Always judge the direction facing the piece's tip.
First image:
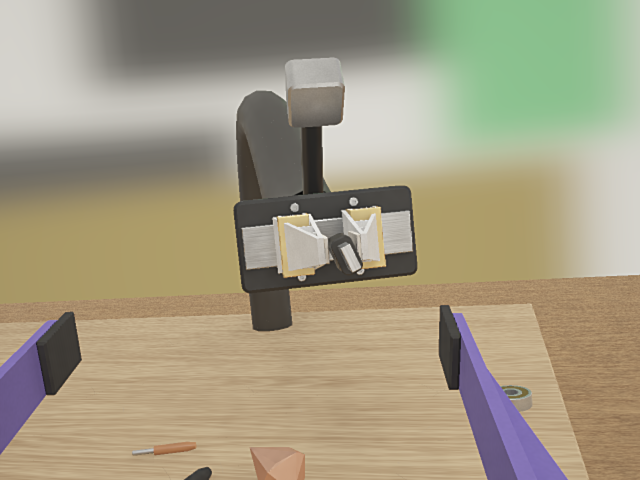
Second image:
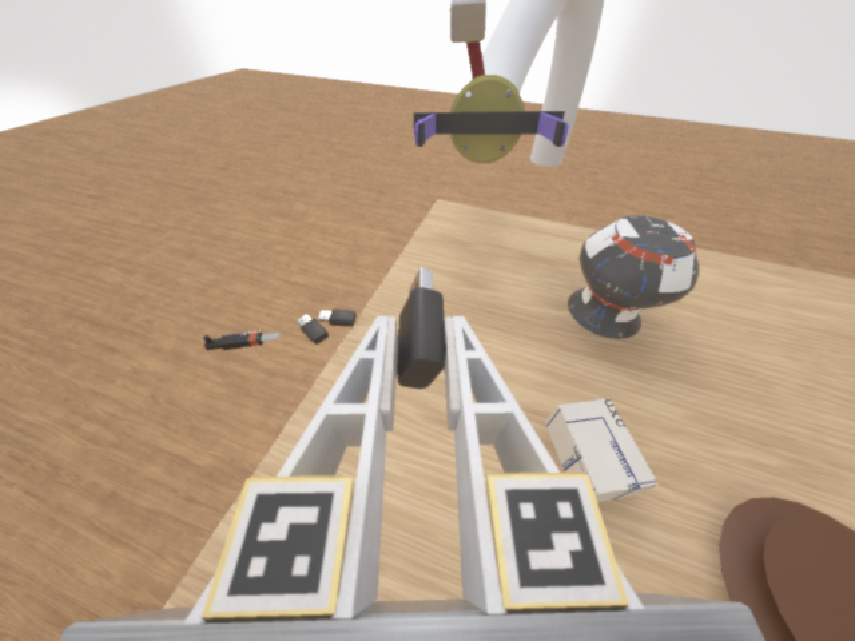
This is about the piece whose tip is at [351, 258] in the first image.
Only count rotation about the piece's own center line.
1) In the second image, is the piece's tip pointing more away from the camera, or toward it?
Away
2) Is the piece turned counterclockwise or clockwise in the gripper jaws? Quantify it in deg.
20 deg counterclockwise
